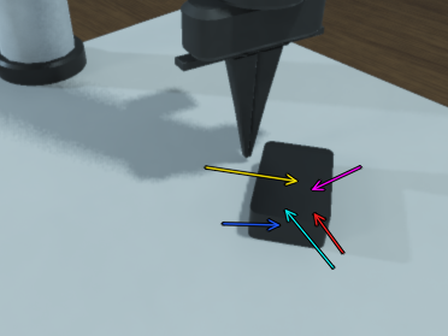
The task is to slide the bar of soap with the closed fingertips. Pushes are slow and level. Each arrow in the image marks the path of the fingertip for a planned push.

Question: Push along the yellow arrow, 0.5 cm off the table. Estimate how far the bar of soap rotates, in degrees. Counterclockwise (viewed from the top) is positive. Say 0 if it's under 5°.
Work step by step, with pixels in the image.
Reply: The push goes from (206, 167) to (296, 181).
In the image, it goes mostly right.
The center of mass is at (292, 190). Projected to the push's height, it's at (291, 198).
The push's line passes above the center of mass.
Pushing right, above the center of mass, turns it clockwise.
Answer: -31
